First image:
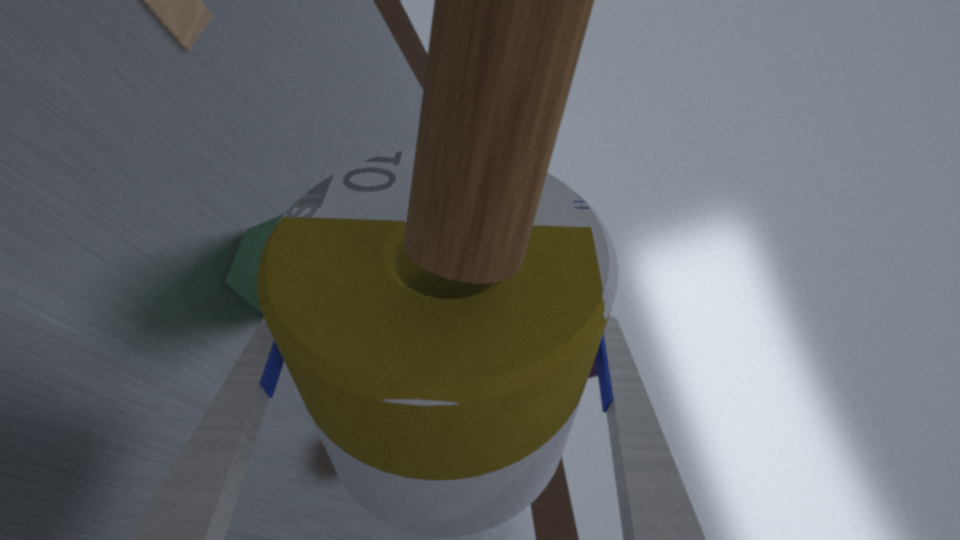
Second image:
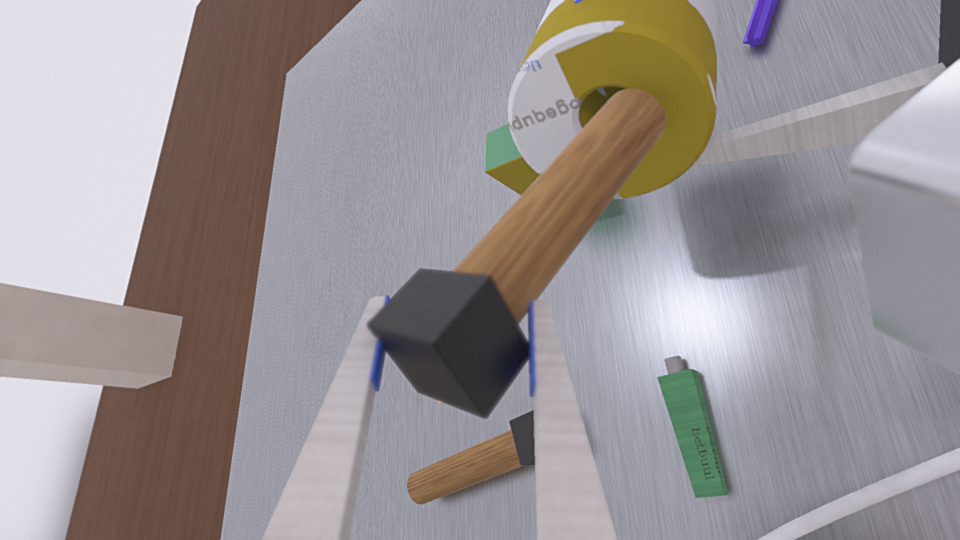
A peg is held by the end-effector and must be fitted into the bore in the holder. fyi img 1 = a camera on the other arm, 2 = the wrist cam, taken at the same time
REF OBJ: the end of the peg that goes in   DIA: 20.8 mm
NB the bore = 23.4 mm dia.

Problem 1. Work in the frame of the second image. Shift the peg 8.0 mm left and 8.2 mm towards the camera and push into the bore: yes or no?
No. That move goes the wrong way. Swing the peg's tail end 18 deg right, pivoting on its tip. Shift the peg 8.0 mm left and 8.2 mm away from the camera. Then slide it straight in.
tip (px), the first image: (463, 250)
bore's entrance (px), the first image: (450, 249)
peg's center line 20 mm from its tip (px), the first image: (486, 136)
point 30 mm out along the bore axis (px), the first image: (446, 113)
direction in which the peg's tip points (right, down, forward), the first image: [-0.18, 0.84, 0.51]
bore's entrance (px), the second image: (609, 118)
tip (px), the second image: (634, 118)
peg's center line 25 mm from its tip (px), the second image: (600, 158)
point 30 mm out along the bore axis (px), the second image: (597, 171)
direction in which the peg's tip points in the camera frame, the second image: [0.58, -0.65, 0.49]
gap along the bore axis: 10.4 mm
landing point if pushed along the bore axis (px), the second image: (637, 101)
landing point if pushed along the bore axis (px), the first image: (463, 290)
